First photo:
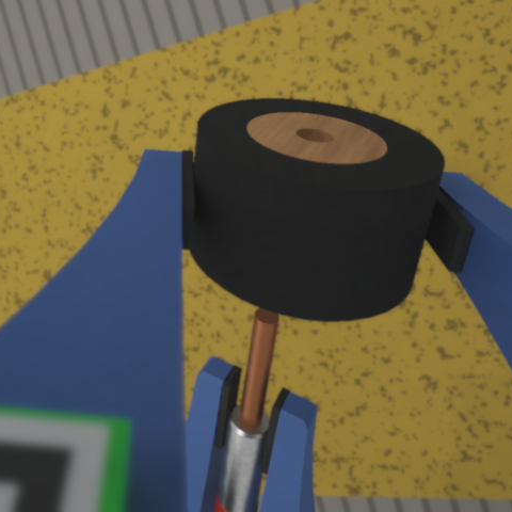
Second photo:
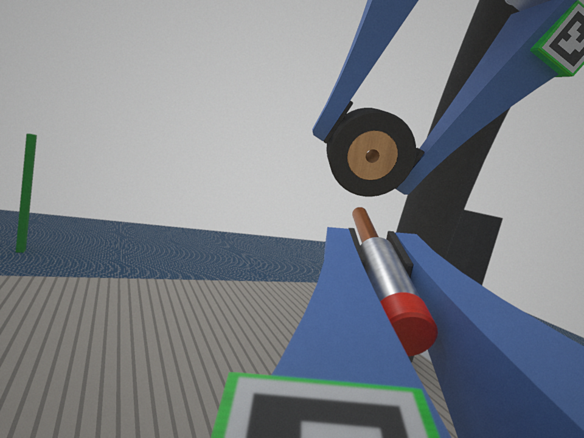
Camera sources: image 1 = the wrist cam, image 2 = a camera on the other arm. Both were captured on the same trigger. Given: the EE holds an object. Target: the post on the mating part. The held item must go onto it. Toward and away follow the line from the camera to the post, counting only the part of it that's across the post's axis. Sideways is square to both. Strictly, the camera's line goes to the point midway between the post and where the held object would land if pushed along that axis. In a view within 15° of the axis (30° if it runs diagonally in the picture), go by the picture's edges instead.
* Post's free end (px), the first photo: [267, 315]
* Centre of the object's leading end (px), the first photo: [294, 251]
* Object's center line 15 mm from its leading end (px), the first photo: [309, 169]
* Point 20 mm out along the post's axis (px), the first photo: [280, 233]
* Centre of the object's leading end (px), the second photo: [372, 156]
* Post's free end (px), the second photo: [359, 213]
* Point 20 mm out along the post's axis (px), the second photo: [352, 196]
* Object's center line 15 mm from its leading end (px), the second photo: [366, 149]
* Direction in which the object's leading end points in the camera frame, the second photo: [-0.04, 0.38, -0.93]
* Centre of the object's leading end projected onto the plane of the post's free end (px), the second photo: [387, 172]
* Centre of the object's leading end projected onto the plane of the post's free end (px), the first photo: [272, 377]

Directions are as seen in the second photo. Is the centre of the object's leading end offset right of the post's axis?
Yes

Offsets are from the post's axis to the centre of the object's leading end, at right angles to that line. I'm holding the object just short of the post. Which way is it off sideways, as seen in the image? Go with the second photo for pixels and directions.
Right.

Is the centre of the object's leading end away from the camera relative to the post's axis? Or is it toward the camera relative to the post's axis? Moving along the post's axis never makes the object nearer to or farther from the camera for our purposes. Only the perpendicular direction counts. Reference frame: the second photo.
Toward

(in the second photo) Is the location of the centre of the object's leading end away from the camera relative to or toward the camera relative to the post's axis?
Toward

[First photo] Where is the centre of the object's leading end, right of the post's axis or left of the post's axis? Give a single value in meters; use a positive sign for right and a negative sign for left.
0.0030
